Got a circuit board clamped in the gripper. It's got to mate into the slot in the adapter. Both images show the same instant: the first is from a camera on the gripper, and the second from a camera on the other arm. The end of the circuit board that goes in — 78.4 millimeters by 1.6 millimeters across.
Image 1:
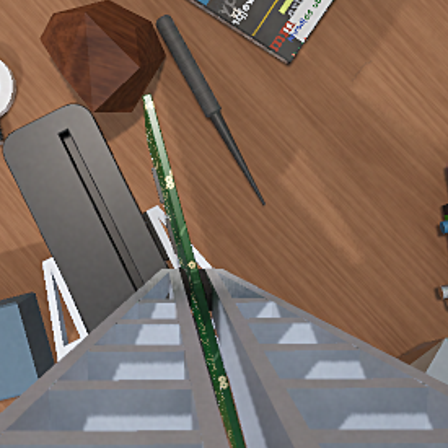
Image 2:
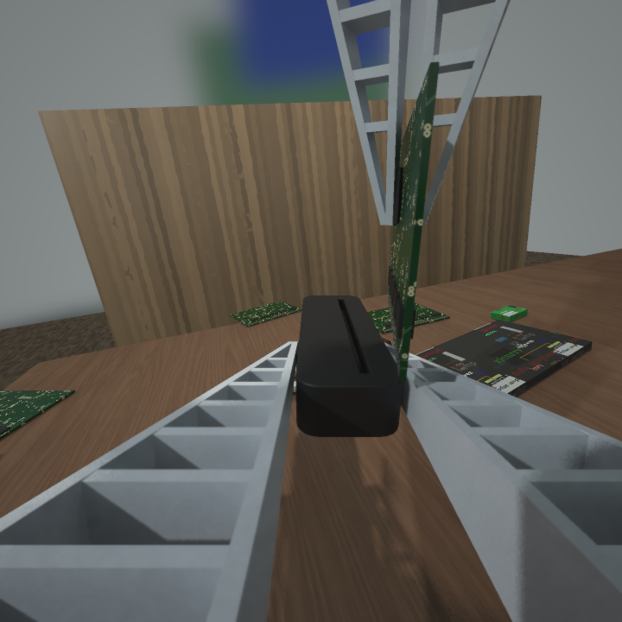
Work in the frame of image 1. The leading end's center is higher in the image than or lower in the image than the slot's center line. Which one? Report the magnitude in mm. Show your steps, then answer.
Leading end at (183, 268), slot at (121, 250)
Gap along the axis ≈ 4.0 mm
Pushed straight in, it lands at (182, 267)
Its miss has a component of 17.2 px toward the bottom of the picture
Scale that way ≈ 3.32 px/mm
Offset = 17.2 / 3.32 = 5.2 mm
Final answer: Lower, 5.2 mm
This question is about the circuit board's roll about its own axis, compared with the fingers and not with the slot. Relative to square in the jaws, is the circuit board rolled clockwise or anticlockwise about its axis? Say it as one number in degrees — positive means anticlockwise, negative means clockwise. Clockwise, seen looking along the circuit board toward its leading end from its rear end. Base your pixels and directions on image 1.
14
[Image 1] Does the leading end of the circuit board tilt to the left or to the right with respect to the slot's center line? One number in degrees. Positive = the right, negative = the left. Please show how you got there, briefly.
Leading end at (183, 268)
50 mm back along its center line: (196, 290)
If it were straight, that would be at (196, 290)
The difference has a component of 0.0 px to the right
At about 4.82 px/mm, that's 0.0 / 4.82 = 0.0 mm
Its rear end leans asin(0.0 / 50) = 0° that way
Final answer: 0
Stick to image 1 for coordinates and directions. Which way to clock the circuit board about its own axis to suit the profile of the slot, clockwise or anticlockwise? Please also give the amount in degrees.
Anticlockwise, 11 deg
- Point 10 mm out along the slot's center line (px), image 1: (119, 252)
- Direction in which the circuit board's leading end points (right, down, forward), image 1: [0.02, 0.00, 1.00]
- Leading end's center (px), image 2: (393, 326)
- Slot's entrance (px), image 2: (349, 324)
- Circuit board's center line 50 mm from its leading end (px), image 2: (406, 175)
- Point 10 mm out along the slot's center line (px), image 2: (350, 300)
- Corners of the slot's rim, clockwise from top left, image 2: (338, 298), (343, 298), (370, 371), (360, 371)
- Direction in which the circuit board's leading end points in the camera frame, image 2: [0.00, 0.95, 0.30]
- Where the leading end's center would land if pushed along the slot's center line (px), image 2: (392, 336)
